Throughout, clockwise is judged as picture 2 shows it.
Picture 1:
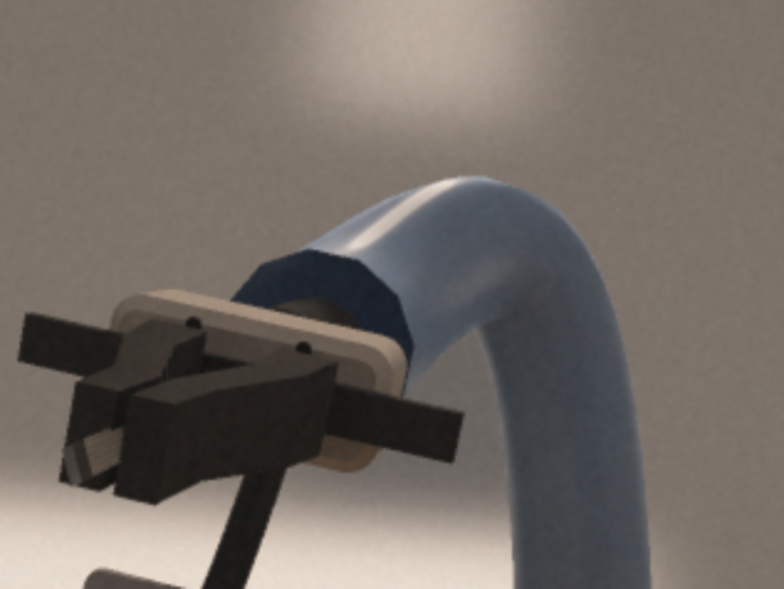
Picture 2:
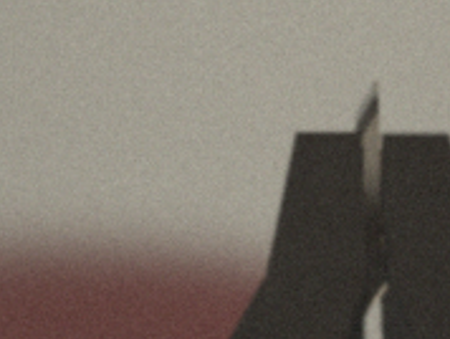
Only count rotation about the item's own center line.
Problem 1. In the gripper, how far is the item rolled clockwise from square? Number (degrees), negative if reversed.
+25
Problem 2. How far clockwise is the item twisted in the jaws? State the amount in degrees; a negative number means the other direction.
+25
